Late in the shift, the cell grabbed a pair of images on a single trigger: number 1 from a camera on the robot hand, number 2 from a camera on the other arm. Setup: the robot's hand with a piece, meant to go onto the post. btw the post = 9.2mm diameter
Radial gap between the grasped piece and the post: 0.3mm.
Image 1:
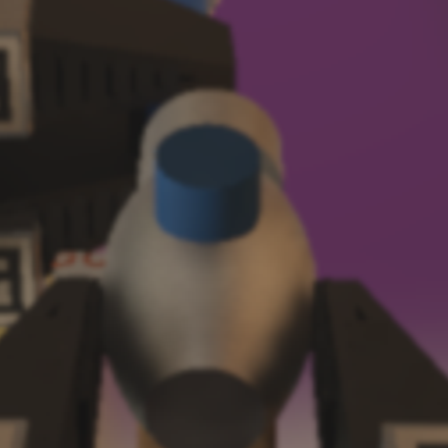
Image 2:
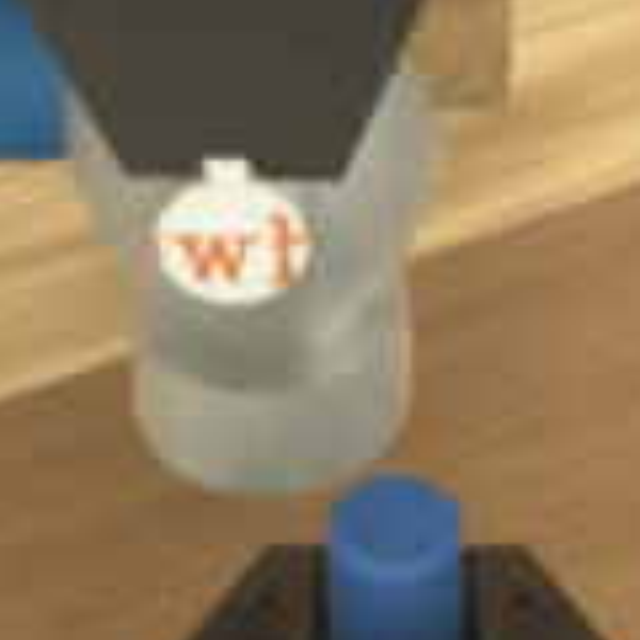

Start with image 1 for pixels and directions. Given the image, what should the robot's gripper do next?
Move the piece 5 mm left and 9 mm away from the camera. Then push it straight on.
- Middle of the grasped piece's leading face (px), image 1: (211, 148)
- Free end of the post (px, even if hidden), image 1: (172, 173)
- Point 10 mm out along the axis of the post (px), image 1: (169, 220)
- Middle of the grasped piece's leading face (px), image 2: (274, 392)
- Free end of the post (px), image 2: (394, 518)
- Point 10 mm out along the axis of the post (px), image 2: (393, 404)
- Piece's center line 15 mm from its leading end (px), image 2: (264, 219)
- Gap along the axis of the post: 6 mm
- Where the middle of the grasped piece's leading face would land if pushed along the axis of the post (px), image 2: (276, 454)
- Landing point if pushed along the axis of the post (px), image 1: (212, 123)
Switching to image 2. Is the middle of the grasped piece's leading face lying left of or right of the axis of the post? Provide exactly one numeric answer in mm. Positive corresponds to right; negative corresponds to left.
-8
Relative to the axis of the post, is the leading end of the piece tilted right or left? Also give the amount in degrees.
Right, 1 degree
